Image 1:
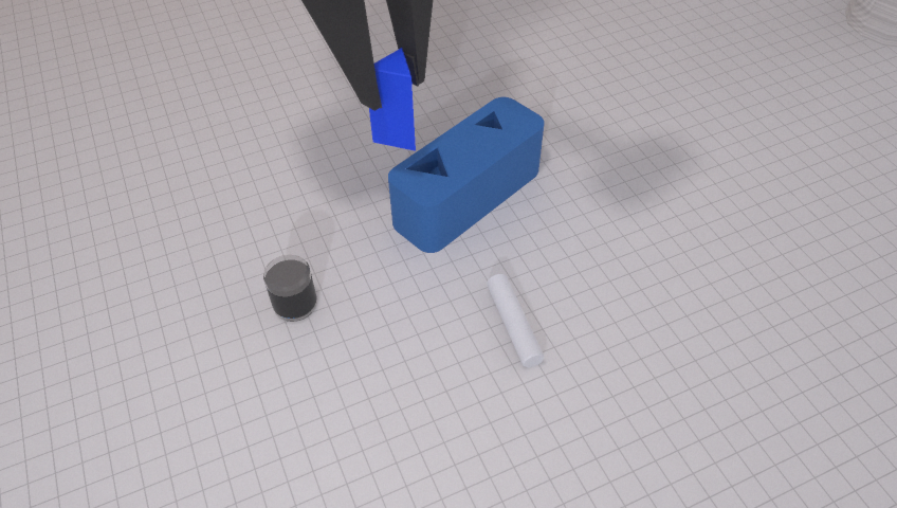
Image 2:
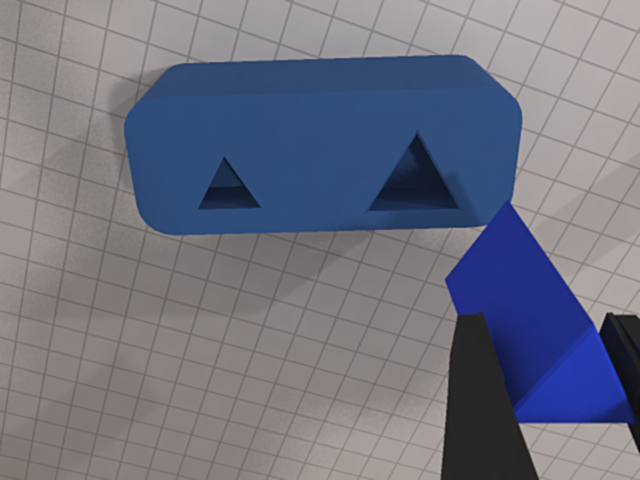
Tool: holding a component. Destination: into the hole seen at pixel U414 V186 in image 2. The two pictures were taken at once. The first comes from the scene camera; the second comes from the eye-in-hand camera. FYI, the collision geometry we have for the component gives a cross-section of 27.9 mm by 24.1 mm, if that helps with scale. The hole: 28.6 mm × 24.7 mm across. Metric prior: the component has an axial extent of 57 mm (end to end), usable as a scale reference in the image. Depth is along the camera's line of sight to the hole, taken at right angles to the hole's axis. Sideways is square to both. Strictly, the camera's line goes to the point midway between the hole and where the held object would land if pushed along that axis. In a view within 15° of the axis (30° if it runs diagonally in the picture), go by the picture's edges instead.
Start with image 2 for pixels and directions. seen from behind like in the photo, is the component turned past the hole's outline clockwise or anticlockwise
clockwise

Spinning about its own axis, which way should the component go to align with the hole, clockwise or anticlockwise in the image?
It should go anticlockwise.

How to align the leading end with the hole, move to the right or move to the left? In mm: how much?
13.4 mm left

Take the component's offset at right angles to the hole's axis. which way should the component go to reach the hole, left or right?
left

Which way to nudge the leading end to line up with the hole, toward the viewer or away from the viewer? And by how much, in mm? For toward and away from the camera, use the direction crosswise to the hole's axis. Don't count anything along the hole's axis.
15.3 mm toward

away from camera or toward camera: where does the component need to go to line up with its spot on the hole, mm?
toward camera, 15.3 mm

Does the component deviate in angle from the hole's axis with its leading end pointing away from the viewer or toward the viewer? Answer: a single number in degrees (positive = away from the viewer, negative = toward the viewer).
0
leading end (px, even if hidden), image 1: (398, 138)
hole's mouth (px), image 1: (430, 163)
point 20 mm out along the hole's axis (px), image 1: (429, 140)
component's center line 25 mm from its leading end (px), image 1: (396, 107)
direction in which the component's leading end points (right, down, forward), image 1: [0.02, 0.63, 0.77]
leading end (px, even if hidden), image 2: (498, 252)
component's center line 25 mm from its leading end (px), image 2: (526, 303)
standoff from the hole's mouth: 28.9 mm
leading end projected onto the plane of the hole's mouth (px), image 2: (474, 208)
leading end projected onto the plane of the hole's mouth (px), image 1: (401, 172)

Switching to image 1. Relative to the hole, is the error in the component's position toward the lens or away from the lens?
Toward the lens

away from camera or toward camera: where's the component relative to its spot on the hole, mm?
toward camera, 6.4 mm
